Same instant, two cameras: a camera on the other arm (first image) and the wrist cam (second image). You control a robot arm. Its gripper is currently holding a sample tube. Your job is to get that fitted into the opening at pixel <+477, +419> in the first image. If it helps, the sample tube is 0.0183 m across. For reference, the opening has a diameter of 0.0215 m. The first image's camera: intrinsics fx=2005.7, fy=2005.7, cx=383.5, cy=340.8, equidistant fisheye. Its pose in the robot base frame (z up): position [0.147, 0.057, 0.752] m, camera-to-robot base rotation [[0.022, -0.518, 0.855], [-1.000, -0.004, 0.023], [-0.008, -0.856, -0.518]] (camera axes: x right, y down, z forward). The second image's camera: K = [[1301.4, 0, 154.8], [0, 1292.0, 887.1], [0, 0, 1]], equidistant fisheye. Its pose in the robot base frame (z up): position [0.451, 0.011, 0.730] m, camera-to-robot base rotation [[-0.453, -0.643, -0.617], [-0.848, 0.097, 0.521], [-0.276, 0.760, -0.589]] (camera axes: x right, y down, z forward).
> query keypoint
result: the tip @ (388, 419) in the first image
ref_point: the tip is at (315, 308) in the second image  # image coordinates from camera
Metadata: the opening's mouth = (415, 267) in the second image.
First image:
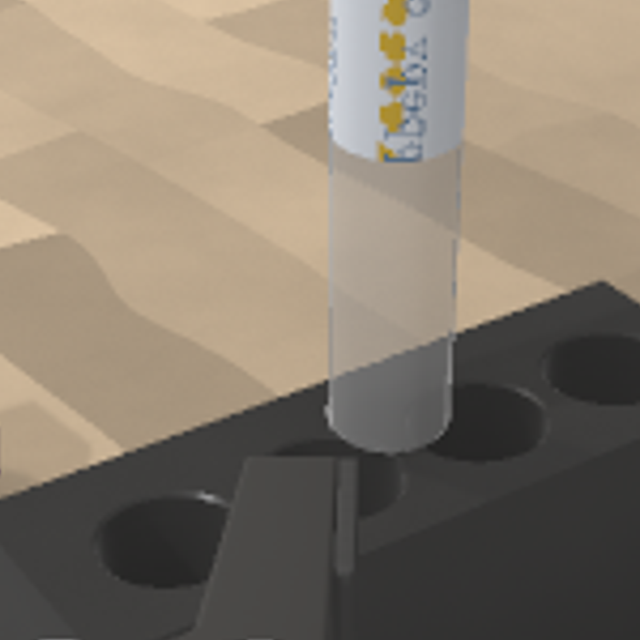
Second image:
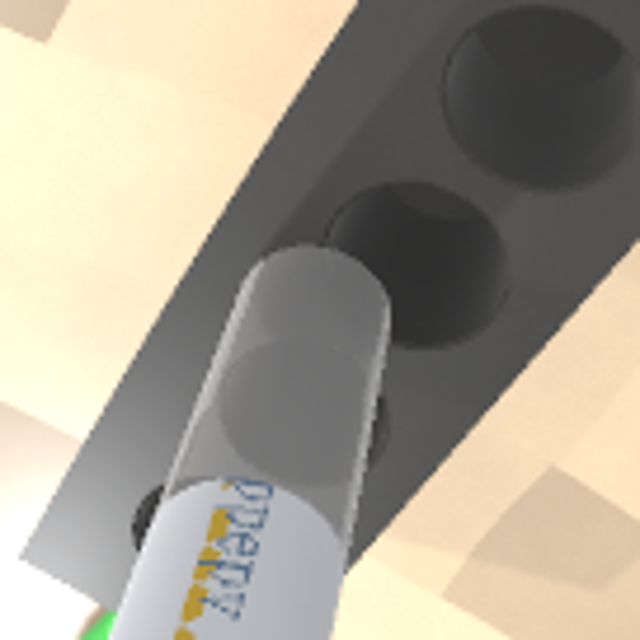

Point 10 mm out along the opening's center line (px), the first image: (478, 363)
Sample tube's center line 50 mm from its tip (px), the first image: (396, 126)
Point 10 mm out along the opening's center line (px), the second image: (404, 301)
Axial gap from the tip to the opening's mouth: 1 mm
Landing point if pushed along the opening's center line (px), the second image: (316, 306)
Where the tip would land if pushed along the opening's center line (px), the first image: (388, 423)
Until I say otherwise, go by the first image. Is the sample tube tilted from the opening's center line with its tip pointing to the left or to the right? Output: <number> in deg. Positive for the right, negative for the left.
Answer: -2
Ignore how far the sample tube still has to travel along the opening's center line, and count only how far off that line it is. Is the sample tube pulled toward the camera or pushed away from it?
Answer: pulled
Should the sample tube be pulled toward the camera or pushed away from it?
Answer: pushed
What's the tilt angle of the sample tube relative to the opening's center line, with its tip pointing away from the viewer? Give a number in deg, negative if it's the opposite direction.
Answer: 4
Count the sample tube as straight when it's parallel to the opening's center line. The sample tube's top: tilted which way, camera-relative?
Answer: Toward the camera.
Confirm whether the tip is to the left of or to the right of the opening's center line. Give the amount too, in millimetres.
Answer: Left, 13 mm
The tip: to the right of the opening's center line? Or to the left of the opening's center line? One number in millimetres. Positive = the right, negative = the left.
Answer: -13
